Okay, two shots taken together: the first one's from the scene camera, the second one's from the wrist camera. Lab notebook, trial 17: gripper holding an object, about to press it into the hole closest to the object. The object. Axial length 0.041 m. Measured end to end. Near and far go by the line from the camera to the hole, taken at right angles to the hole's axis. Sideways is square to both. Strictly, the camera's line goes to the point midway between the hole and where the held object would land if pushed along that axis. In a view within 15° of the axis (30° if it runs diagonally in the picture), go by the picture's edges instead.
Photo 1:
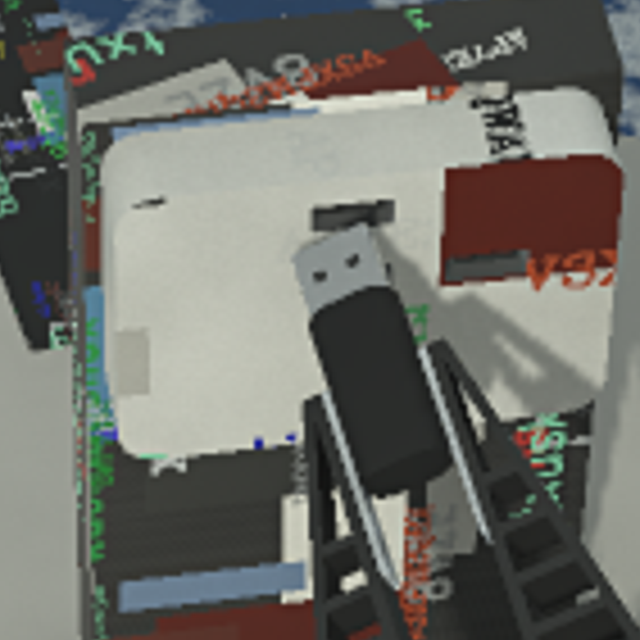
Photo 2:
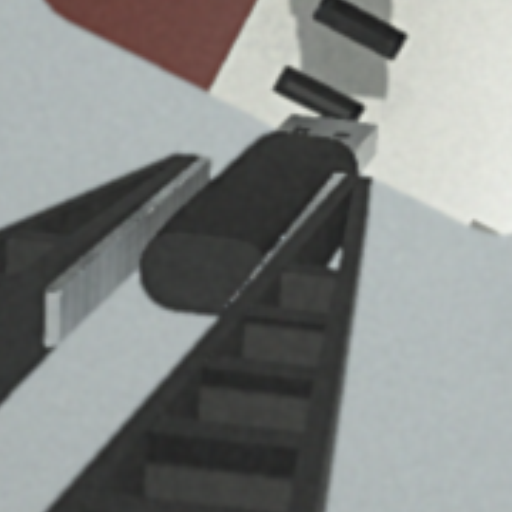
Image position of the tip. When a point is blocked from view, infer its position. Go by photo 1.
x=331, y=245
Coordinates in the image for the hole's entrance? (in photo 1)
x=353, y=216
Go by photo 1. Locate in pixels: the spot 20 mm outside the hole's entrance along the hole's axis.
x=377, y=310
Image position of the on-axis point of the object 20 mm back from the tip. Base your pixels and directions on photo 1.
x=368, y=354
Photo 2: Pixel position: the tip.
x=334, y=133
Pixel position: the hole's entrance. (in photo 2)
x=319, y=98
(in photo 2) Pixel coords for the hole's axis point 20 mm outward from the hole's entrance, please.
x=267, y=179
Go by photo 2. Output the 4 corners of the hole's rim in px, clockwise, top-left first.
x=285, y=63, x=367, y=106, x=351, y=132, x=270, y=90
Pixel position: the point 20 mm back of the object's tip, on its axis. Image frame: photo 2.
x=281, y=192
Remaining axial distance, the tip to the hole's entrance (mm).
6 mm
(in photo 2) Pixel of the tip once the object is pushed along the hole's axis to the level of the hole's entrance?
x=346, y=112
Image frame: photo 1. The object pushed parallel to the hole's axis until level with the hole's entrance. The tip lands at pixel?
x=324, y=218
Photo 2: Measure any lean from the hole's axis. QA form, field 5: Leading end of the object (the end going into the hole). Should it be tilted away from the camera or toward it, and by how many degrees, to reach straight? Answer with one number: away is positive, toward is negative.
-10°
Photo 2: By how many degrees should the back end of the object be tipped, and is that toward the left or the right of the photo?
6°, toward the right.
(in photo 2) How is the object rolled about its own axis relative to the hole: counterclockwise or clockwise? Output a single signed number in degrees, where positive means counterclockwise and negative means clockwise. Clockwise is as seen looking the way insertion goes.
+25
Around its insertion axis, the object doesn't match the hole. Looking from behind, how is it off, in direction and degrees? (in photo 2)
Counter-clockwise by 25°
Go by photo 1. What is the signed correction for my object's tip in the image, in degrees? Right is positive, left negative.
4°
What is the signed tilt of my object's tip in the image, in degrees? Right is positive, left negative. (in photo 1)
-4°
